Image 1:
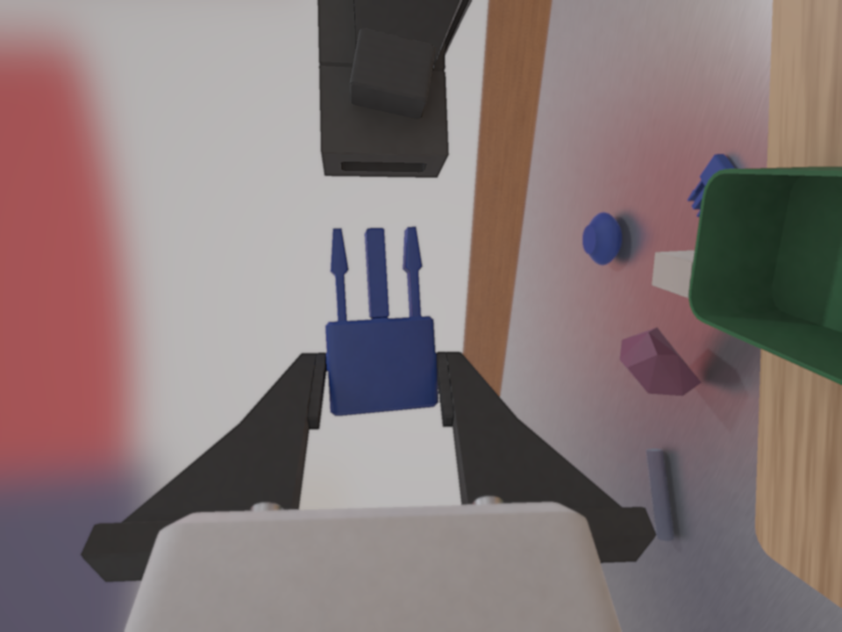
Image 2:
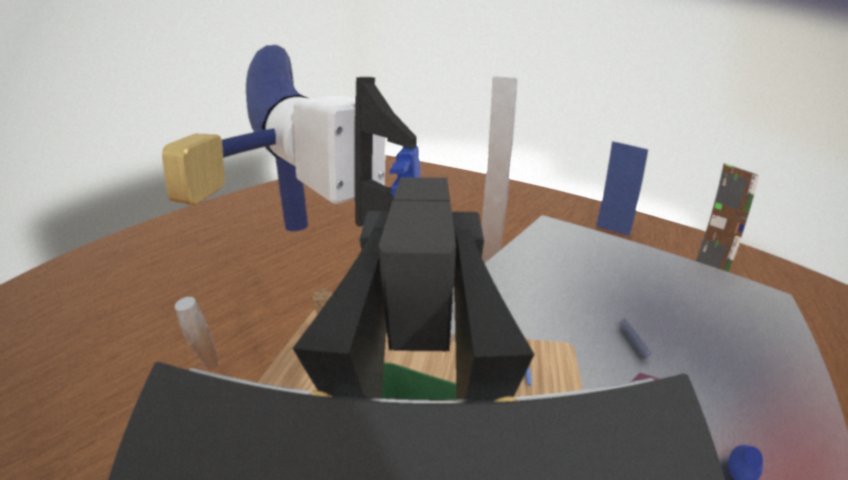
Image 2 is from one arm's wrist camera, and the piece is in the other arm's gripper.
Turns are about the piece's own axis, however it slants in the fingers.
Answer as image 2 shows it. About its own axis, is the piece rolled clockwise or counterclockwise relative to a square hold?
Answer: counterclockwise

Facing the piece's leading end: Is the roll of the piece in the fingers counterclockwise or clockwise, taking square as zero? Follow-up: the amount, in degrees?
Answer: counterclockwise, 7°
